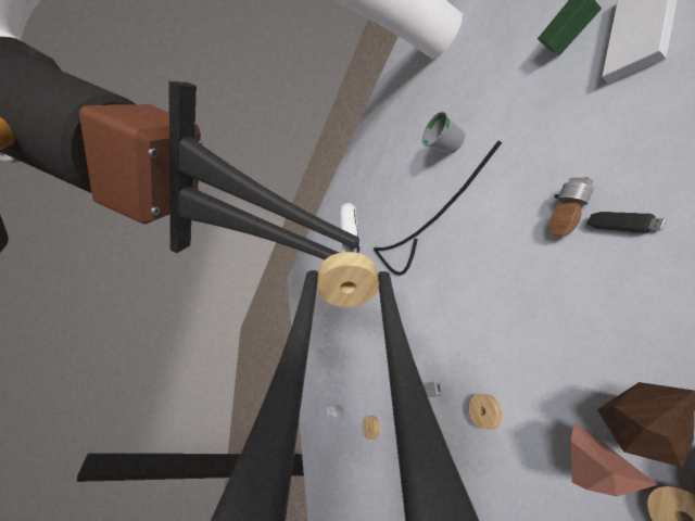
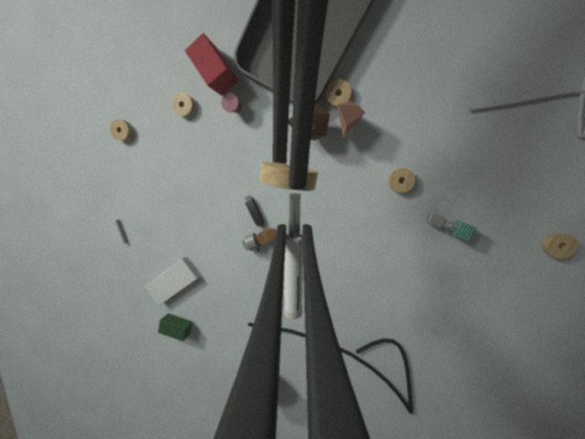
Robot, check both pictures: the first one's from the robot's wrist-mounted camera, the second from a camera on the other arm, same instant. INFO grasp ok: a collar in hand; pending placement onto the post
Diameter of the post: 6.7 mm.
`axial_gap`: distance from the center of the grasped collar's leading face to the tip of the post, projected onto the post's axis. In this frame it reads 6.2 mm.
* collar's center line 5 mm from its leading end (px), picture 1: x=347, y=281
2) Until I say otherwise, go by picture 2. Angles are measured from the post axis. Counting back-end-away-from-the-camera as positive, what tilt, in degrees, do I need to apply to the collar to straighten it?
-3 degrees
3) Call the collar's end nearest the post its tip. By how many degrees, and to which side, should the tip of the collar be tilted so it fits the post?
9° to the right
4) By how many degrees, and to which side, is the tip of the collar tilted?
9° to the left
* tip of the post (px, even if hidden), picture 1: x=352, y=274
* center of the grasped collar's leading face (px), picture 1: x=347, y=273
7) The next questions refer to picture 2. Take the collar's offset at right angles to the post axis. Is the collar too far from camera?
No
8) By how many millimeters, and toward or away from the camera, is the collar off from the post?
3.9 mm toward the camera.
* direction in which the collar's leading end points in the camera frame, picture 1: [-0.02, -0.69, 0.72]
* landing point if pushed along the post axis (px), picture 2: x=287, y=196
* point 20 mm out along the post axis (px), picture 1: x=354, y=299
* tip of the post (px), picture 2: x=294, y=194
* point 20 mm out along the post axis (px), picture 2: x=295, y=156
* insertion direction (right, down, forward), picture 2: [-0.01, 0.94, 0.34]
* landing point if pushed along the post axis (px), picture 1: x=347, y=266
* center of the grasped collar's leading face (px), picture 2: x=287, y=184
